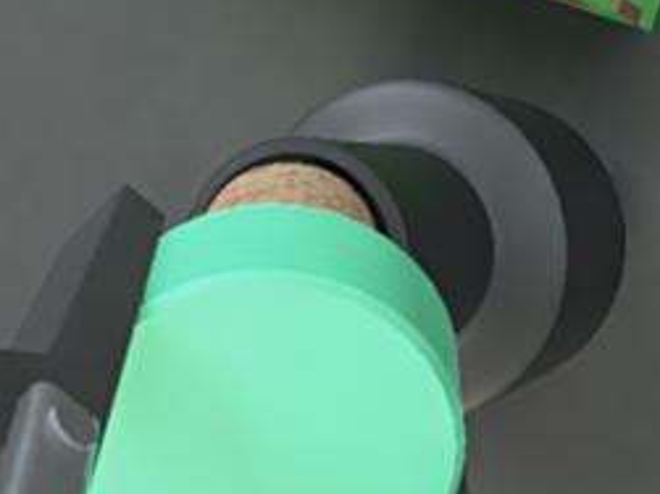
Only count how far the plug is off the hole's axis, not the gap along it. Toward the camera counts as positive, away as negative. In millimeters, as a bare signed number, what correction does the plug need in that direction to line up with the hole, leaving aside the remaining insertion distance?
-4.0
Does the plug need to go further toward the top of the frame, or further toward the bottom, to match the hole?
Further toward the bottom
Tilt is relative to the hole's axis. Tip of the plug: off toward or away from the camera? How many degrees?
Away, 17°
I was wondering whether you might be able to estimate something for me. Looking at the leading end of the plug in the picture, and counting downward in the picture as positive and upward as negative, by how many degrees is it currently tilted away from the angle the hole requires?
-28°
